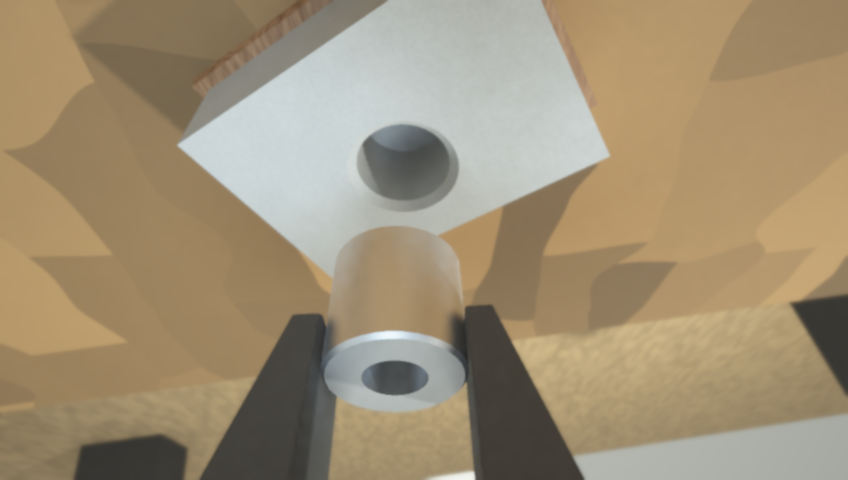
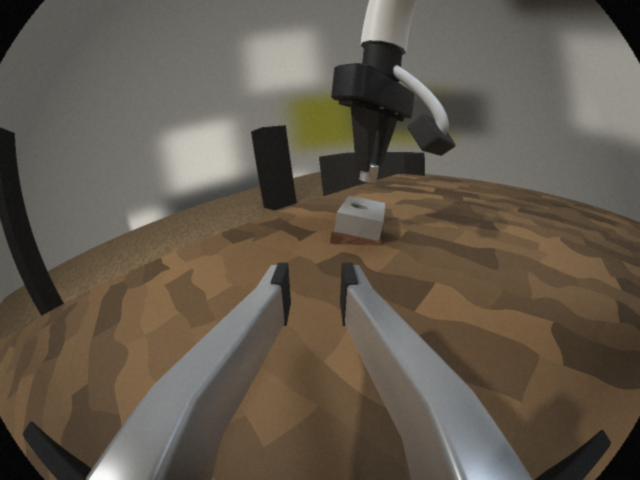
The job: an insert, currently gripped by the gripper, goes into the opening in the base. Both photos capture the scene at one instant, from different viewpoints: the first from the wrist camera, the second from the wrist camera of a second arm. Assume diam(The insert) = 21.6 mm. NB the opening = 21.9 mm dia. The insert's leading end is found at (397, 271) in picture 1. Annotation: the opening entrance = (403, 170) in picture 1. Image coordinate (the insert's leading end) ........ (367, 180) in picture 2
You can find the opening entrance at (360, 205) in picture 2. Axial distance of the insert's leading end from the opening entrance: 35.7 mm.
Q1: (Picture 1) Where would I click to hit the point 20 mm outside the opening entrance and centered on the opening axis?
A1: (402, 229)

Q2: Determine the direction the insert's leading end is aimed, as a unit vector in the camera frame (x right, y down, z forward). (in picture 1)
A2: [-0.02, -0.70, 0.71]

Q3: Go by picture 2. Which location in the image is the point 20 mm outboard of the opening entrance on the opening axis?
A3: (362, 191)

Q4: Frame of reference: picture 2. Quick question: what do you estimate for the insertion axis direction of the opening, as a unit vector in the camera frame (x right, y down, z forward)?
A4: [-0.10, 0.88, 0.46]

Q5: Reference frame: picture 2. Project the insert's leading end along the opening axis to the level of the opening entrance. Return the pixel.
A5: (363, 206)

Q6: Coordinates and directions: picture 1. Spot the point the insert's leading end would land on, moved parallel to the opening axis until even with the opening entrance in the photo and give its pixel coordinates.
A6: (400, 152)

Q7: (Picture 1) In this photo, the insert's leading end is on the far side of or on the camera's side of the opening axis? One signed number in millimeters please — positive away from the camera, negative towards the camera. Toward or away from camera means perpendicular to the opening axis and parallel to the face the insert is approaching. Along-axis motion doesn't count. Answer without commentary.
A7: -4.9

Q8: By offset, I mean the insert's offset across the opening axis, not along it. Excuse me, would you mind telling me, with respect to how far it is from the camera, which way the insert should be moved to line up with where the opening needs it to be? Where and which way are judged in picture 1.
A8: Farther from the camera

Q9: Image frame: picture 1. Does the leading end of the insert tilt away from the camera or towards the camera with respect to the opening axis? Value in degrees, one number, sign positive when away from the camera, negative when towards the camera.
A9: 0

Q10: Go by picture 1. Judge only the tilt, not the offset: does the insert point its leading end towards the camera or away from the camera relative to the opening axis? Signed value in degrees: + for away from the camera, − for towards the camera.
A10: 0
